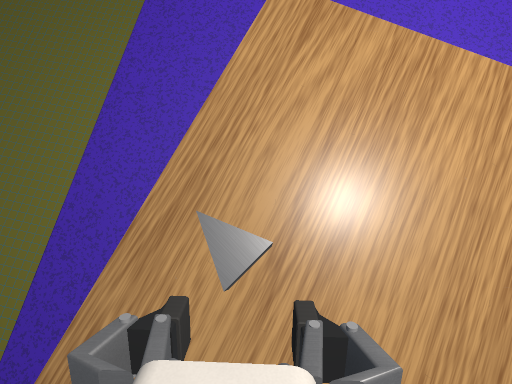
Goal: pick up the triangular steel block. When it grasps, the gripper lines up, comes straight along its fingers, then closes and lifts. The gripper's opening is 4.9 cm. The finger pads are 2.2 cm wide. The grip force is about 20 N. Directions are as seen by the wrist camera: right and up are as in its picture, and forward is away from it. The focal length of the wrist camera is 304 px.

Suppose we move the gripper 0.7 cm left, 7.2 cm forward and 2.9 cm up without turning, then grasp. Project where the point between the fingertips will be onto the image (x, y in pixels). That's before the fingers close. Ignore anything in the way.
(236, 237)

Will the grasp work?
No

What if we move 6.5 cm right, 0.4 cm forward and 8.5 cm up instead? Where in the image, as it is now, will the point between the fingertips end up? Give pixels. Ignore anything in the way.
(374, 143)

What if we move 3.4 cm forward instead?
(243, 296)

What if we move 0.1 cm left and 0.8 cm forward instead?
(239, 314)

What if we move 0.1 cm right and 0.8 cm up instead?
(243, 303)

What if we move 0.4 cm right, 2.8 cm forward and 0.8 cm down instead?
(249, 314)

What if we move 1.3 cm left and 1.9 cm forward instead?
(219, 305)

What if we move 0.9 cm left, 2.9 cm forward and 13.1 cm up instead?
(227, 71)
